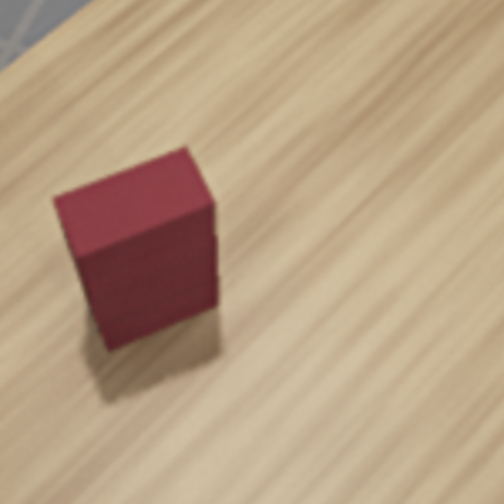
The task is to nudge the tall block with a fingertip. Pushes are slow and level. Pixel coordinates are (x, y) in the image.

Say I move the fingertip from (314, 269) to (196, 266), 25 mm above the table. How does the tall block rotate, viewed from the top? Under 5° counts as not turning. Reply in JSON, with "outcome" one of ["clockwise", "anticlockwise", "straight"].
{"outcome": "straight"}
